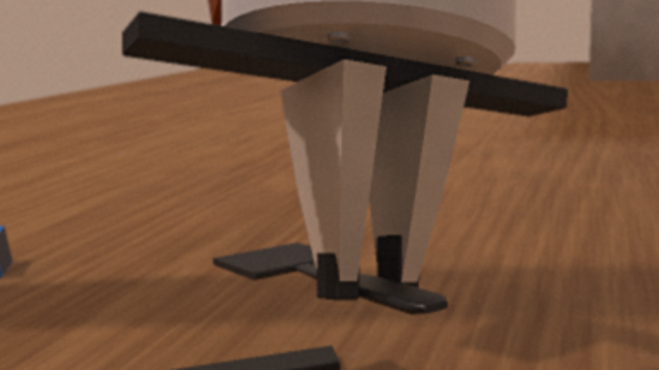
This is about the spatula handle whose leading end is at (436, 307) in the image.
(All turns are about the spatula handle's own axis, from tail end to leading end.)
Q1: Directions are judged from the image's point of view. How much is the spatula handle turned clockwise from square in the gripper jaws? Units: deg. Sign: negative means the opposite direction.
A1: -12

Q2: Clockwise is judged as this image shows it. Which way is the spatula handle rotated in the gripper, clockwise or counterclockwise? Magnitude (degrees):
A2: Counterclockwise, 12°

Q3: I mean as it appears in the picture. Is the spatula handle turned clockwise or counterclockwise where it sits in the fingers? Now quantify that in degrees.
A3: Counterclockwise, 12°
